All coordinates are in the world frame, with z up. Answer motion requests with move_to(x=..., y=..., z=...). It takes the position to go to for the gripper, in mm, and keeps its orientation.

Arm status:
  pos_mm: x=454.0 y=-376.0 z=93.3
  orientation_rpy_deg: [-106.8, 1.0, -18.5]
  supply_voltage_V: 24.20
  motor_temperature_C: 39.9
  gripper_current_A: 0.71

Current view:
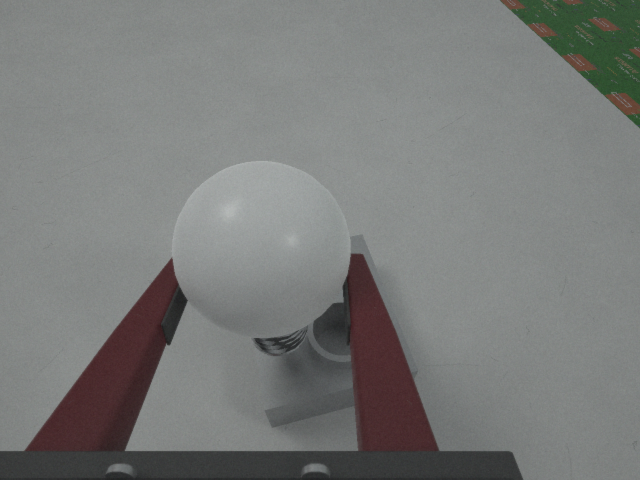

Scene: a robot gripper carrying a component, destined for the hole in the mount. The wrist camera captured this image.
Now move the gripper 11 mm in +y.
move_to(x=454.0, y=-365.0, z=93.3)

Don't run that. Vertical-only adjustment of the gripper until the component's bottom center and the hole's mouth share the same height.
move_to(x=454.0, y=-376.0, z=81.8)
